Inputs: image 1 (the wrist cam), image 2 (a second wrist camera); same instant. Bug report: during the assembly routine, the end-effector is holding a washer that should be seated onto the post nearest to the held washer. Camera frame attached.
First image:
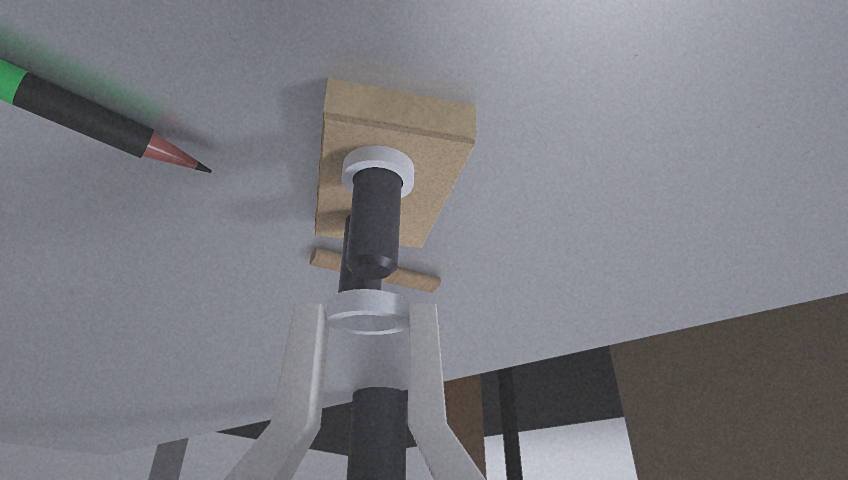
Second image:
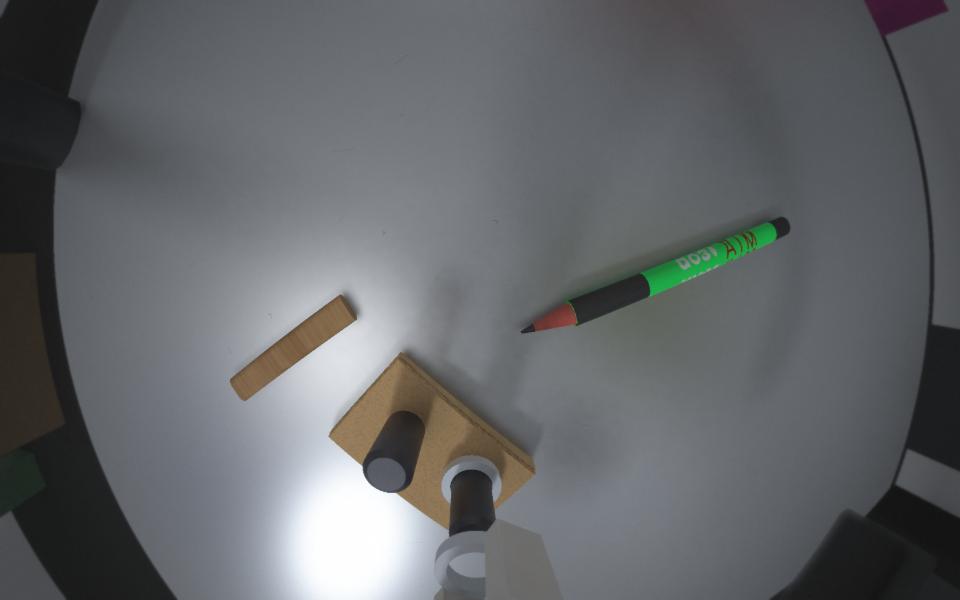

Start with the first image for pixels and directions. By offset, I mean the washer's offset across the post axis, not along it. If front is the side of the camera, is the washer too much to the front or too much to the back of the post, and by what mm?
Too much to the front, 0.7 mm.
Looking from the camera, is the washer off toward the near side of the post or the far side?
Near side
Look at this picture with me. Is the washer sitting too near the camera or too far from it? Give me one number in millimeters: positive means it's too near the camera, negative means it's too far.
+0.7 mm
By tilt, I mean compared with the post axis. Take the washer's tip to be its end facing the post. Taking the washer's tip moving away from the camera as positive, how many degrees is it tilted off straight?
-2°
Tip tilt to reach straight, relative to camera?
2° away from the camera.
